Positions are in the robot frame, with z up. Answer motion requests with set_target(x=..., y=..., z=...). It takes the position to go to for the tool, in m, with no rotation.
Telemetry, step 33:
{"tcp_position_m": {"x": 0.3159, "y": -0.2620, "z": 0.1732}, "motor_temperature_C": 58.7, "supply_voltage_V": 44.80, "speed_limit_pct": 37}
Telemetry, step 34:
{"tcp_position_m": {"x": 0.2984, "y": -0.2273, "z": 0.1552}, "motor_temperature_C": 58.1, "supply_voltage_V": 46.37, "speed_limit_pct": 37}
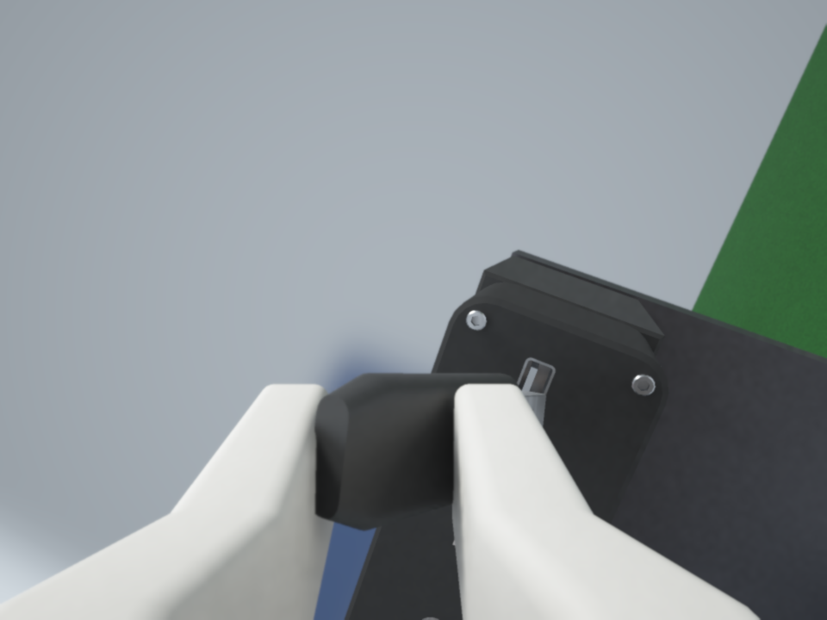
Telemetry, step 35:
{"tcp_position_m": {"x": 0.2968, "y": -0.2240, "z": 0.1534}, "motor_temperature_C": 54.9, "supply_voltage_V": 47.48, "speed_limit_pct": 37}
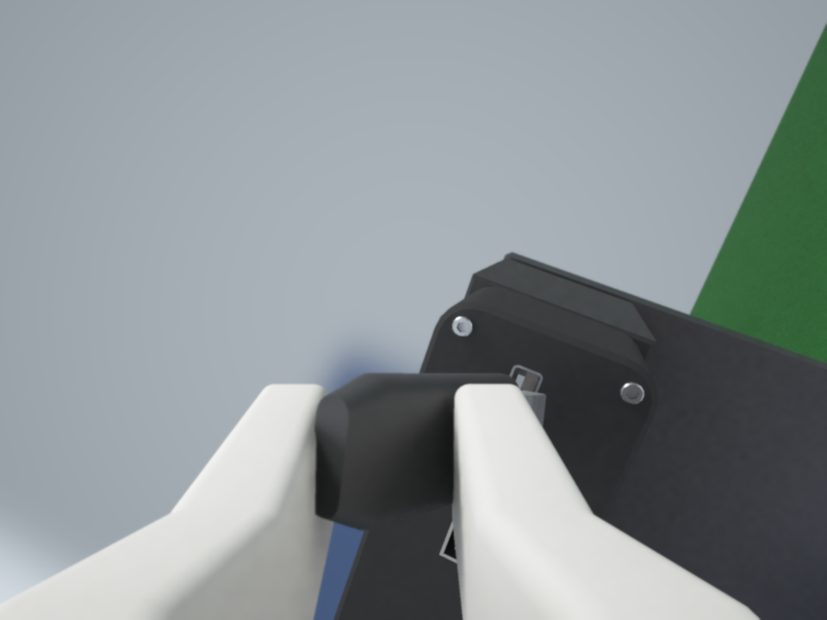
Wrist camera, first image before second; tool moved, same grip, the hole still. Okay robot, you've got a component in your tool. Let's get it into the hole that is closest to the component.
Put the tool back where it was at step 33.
set_target(x=0.3159, y=-0.2620, z=0.1732)

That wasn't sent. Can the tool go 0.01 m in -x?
set_target(x=0.2868, y=-0.2240, z=0.1534)
